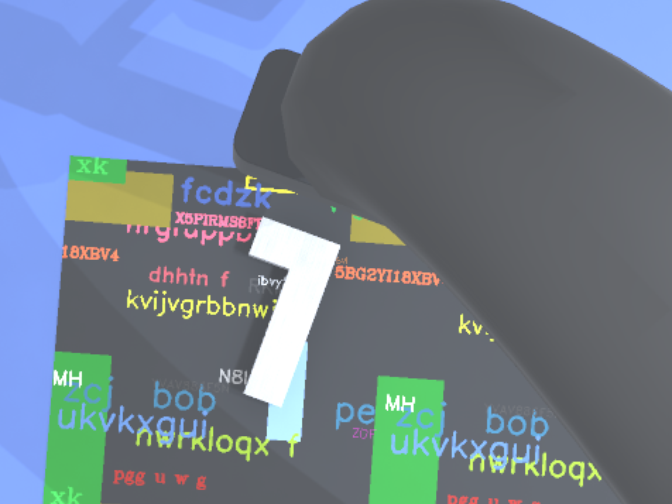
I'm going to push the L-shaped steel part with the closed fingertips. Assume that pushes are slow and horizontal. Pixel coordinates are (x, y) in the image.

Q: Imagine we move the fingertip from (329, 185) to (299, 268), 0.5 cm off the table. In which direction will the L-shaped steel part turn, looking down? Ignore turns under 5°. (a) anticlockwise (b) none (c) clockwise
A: b
